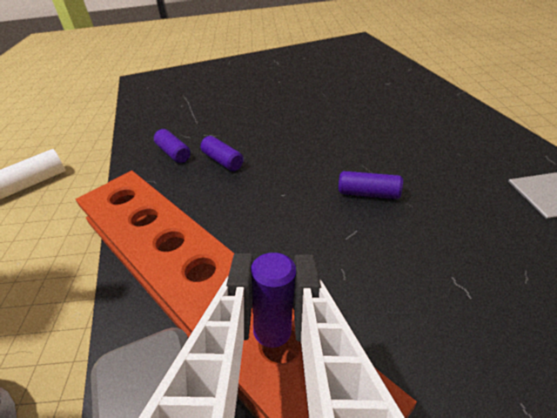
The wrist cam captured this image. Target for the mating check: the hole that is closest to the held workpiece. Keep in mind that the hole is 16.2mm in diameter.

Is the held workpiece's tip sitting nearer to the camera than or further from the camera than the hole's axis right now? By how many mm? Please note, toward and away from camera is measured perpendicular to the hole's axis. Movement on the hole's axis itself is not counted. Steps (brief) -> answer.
Tip at (272, 332), hole at (280, 342)
Gap along the axis ≈ 5.1 mm
Pushed straight in, it lands at (273, 338)
Its miss has a component of 5.1 px further from the camera
Scale that way ≈ 2.21 px/mm
Offset = 5.1 / 2.21 = 2.3 mm
=> 2.3 mm further

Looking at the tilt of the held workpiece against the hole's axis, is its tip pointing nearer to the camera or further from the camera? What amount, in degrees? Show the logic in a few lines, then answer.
Tip at (272, 332)
30 mm back along its center line: (273, 284)
If it were straight, that would be at (264, 286)
The difference has a component of 0.6 px further from the camera
At about 2.26 px/mm, that's 0.6 / 2.26 = 0.3 mm
Its back end leans asin(0.3 / 30) = 1° that way, so its tip points nearer to the camera
=> 1° nearer

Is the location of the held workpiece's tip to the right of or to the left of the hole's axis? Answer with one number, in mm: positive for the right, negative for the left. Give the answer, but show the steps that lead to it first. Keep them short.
Tip at (272, 332), hole at (280, 342)
Gap along the axis ≈ 5.1 mm
Pushed straight in, it lands at (273, 338)
Its miss has a component of 7.0 px to the left
Scale that way ≈ 2.42 px/mm
Offset = 7.0 / 2.42 = 2.9 mm
=> -2.9

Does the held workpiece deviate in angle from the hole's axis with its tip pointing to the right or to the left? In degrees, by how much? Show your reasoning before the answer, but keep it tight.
Tip at (272, 332)
30 mm back along its center line: (273, 284)
If it were straight, that would be at (264, 286)
The difference has a component of 8.8 px to the right
At about 2.82 px/mm, that's 8.8 / 2.82 = 3.1 mm
Its back end leans asin(3.1 / 30) = 6° that way, so its tip points to the left
=> 6° left
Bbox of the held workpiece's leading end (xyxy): [257, 319, 286, 345]
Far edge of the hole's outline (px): (278, 325)
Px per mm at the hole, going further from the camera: 2.2
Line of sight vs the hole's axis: 30°
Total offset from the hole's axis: 3.7 mm
